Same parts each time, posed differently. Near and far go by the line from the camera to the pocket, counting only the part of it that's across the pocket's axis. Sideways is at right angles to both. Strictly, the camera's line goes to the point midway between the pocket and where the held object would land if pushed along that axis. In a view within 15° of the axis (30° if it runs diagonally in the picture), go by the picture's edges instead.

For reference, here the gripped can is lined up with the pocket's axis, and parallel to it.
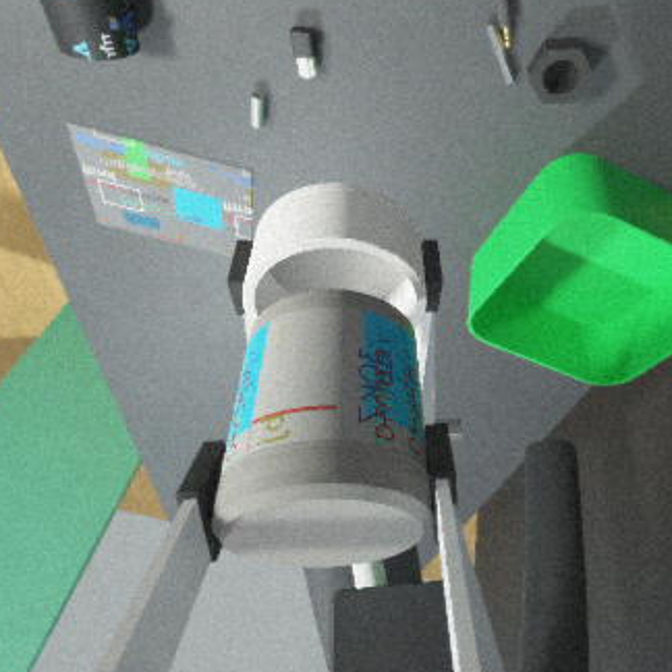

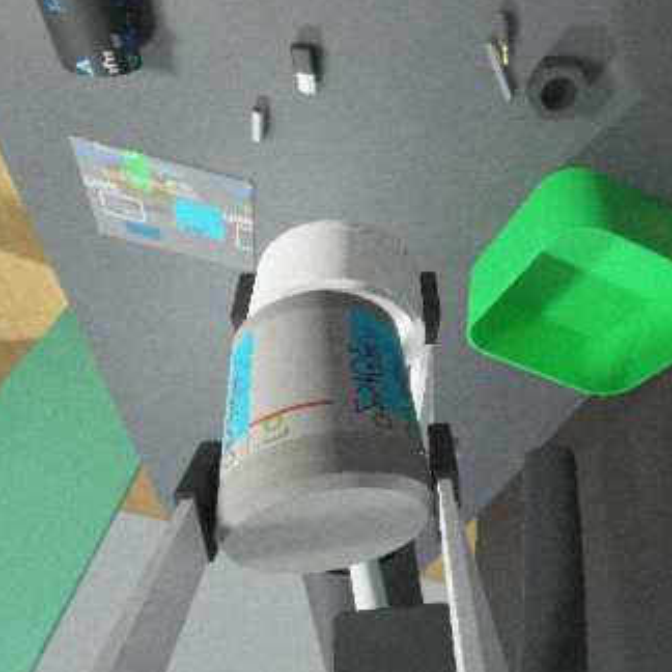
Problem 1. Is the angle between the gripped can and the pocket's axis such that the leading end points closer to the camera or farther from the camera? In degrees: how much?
farther, 3°
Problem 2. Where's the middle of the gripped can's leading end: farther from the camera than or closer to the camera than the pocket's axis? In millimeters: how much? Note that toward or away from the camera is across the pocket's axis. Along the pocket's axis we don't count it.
closer, 8.1 mm
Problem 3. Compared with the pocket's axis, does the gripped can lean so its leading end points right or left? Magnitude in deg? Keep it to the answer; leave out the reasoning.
left, 6°
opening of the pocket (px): (337, 341)
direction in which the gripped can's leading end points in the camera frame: [-0.18, -0.65, 0.74]

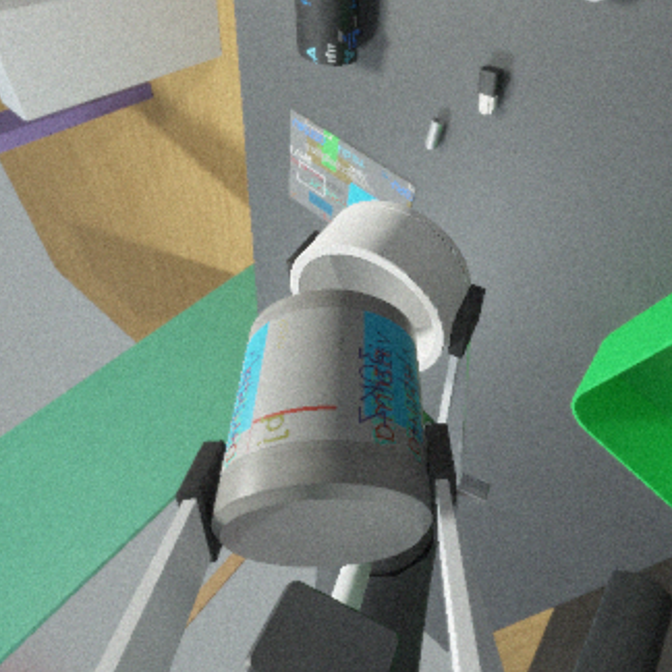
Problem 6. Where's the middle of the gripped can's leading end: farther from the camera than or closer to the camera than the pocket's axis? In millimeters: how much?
closer, 6.6 mm
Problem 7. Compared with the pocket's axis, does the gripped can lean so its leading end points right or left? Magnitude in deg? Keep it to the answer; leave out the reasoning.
left, 26°
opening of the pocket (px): (363, 315)
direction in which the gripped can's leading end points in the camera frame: [-0.06, -0.69, 0.72]
